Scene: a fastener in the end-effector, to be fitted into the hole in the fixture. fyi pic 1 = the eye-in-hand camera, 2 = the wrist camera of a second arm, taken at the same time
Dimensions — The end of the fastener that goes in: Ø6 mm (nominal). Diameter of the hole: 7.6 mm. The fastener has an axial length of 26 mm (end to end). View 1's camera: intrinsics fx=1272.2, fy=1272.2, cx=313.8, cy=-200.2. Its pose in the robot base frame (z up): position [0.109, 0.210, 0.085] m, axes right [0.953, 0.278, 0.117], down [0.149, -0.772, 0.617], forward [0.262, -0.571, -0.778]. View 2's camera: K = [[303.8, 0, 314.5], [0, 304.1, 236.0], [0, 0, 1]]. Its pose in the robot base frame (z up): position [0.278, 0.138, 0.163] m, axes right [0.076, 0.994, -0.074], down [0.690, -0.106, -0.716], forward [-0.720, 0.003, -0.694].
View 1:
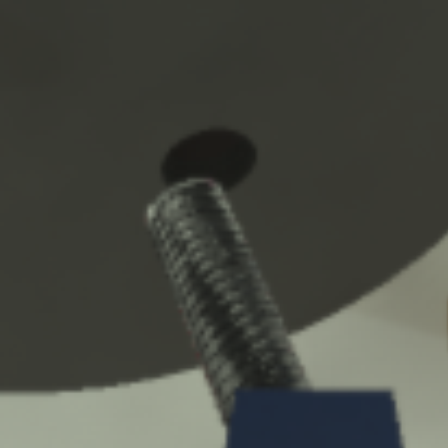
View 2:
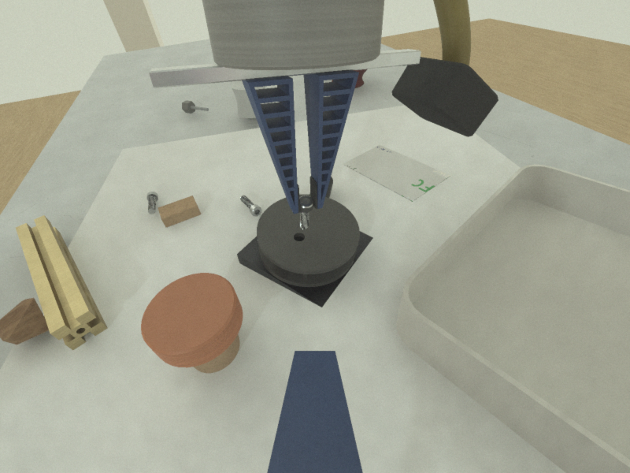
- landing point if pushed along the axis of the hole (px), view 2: (303,232)
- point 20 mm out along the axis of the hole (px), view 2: (299,215)
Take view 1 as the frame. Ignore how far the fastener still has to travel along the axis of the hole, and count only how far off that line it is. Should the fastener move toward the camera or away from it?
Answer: away
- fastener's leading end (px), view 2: (303,225)
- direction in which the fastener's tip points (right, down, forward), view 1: [-0.40, -0.53, 0.75]
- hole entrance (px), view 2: (299,237)
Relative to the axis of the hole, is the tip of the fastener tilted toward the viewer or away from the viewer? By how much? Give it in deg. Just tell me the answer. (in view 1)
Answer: toward, 2.8°
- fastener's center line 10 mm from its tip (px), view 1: (233,322)
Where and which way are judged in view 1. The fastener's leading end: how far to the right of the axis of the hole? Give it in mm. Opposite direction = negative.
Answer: -2.4
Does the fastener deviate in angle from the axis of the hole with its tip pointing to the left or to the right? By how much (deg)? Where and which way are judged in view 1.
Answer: left, 9.5°
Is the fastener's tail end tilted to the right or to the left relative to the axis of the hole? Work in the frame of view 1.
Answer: right
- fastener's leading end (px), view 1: (184,205)
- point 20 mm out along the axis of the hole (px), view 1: (261,397)
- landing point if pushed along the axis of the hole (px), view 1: (170,133)
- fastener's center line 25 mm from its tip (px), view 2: (305,202)
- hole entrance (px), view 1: (209,163)
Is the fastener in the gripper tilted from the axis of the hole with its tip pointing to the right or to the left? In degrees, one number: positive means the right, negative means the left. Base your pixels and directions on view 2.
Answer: -1.4
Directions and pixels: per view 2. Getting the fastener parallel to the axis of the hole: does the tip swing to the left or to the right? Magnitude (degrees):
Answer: right, 1.4°
